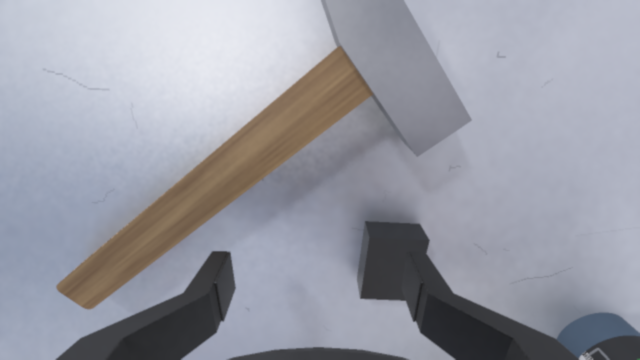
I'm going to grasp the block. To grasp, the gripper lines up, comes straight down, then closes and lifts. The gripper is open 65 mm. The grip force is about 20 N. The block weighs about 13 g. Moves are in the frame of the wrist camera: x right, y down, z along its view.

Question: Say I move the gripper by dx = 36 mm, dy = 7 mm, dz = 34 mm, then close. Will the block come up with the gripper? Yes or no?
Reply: Yes

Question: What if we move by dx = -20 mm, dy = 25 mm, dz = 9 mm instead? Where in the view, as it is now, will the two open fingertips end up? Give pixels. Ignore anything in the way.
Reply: (191, 323) and (349, 323)
